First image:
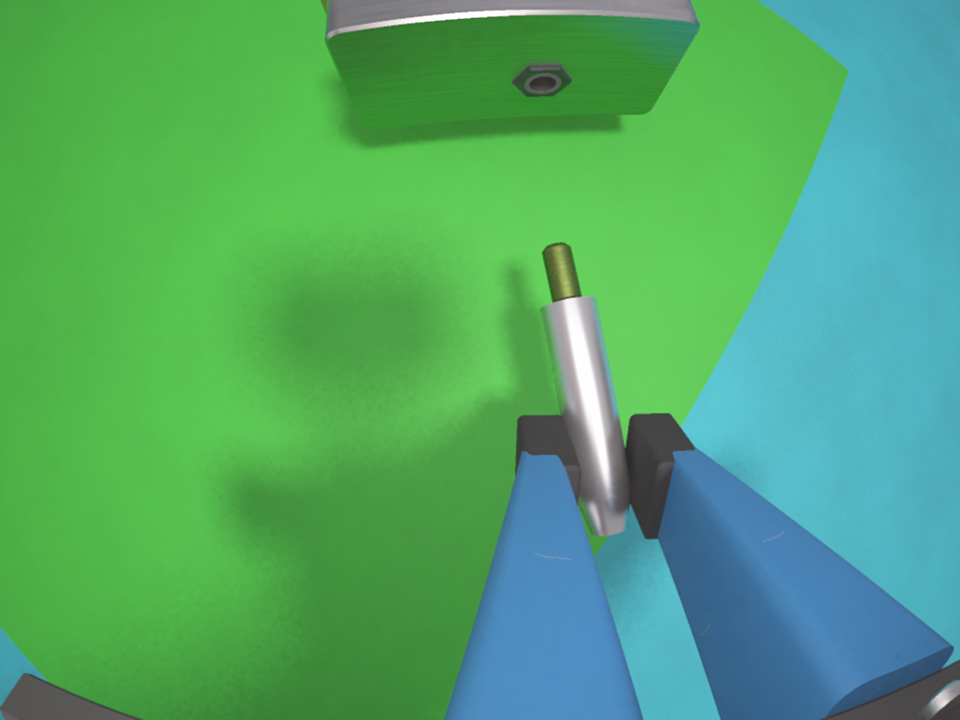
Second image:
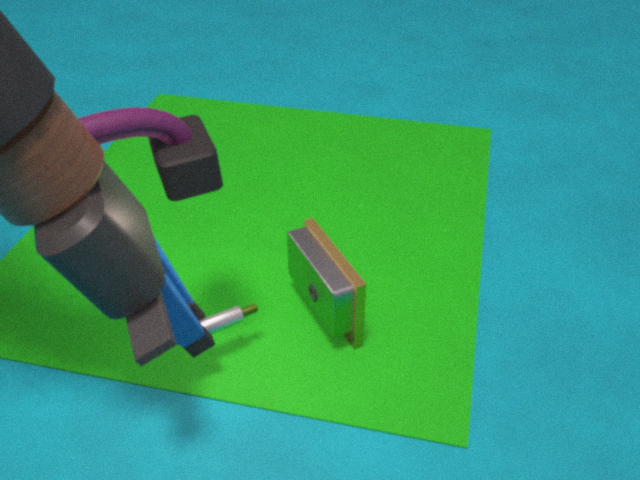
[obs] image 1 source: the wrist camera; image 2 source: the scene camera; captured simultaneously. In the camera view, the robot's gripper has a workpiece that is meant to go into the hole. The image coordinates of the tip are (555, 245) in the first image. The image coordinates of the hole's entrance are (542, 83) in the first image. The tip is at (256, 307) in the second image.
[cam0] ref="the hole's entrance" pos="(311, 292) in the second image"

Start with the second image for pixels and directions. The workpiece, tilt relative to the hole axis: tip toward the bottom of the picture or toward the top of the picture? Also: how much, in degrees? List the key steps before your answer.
Tip at (256, 307)
30 mm back along its center line: (210, 325)
If it were straight, that would be at (209, 322)
The difference has a component of 2.9 px toward the bottom of the picture
At about 1.7 px/mm, that's 2.9 / 1.7 = 1.7 mm
Its back end leans asin(1.7 / 30) = 3° that way, so its tip points toward the top of the picture
Answer: up, 3 degrees

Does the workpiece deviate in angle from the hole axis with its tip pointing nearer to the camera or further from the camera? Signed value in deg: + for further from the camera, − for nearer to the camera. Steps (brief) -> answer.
If it were straight, the workpiece would be seen about 77° from end-on
It's seen about 72° from end-on
Its back end leans 77 - 72 = 5° nearer to the camera, so its tip points further from the camera
Answer: 5

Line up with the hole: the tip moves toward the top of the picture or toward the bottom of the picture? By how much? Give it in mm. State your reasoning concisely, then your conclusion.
Tip at (256, 307), hole at (311, 292)
Gap along the axis ≈ 36.0 mm
Pushed straight in, it lands at (310, 289)
Its miss has a component of 3.6 px toward the top of the picture
Scale that way ≈ 1.61 px/mm
Offset = 3.6 / 1.61 = 2.2 mm
Answer: down, 2.2 mm

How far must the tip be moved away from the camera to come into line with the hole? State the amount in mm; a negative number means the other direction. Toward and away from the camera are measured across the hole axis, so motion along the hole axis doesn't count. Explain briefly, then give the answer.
The second image: tip at (256, 307), hole at (311, 292)
The first image: tip at (555, 245), hole at (542, 83)
Let g be the gap along the axis, d the offset away from the second image's camera, and s the offset downward in the second image
s ≈ -2.2 mm
In the second image it looks 34.6 mm out along the axis: 0.95 g + 0.31 d = 34.6
In the first image it looks -2.1 mm across the axis (right is positive): -0.83 d + 0.55 s = -2.1
Solving: g = 36.1 mm, d = 1.1 mm
Answer: -1.1

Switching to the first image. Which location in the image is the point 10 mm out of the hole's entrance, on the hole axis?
(549, 124)

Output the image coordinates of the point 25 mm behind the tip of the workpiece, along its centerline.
(583, 380)

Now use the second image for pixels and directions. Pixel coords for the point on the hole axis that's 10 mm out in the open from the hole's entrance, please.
(297, 297)

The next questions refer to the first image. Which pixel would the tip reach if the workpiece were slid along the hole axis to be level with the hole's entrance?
(532, 82)
